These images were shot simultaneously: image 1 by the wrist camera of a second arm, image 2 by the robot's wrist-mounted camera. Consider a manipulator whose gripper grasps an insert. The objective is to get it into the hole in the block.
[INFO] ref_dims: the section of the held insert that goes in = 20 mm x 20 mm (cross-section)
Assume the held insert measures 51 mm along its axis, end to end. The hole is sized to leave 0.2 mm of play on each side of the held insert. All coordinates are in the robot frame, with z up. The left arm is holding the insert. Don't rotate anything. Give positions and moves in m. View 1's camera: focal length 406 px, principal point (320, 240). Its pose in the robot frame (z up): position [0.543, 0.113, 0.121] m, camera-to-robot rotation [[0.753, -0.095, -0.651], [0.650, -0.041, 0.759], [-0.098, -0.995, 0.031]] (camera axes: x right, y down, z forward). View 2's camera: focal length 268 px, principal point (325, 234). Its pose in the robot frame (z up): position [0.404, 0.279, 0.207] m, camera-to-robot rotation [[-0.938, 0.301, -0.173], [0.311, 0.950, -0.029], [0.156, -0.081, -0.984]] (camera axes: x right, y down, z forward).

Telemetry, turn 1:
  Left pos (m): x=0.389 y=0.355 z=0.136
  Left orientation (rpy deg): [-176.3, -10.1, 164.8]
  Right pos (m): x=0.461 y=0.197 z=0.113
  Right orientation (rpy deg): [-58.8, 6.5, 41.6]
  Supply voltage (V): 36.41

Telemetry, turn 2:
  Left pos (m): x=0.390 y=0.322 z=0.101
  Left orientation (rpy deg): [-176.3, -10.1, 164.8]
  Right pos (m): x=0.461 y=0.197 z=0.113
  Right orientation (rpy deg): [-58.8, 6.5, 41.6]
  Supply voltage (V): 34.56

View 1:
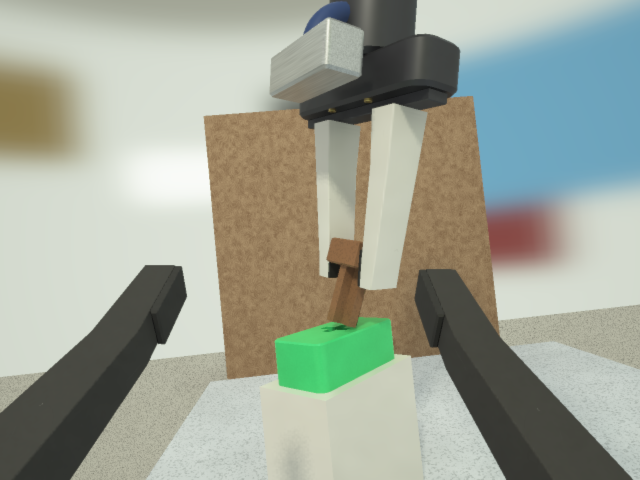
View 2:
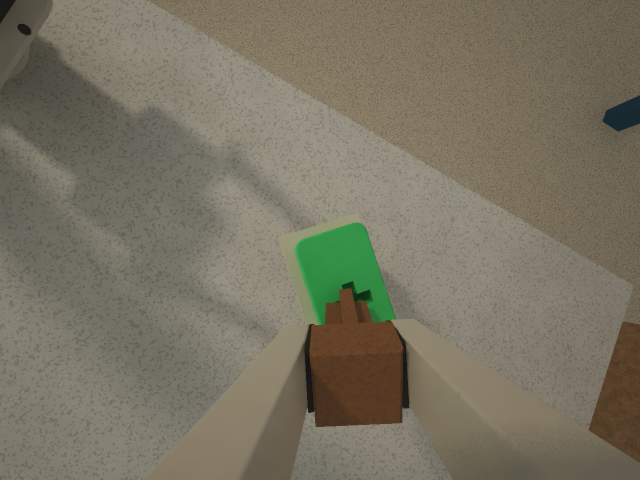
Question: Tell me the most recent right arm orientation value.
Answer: [-58.8, 6.5, 41.6]
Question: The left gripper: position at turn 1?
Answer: x=0.389 y=0.355 z=0.136
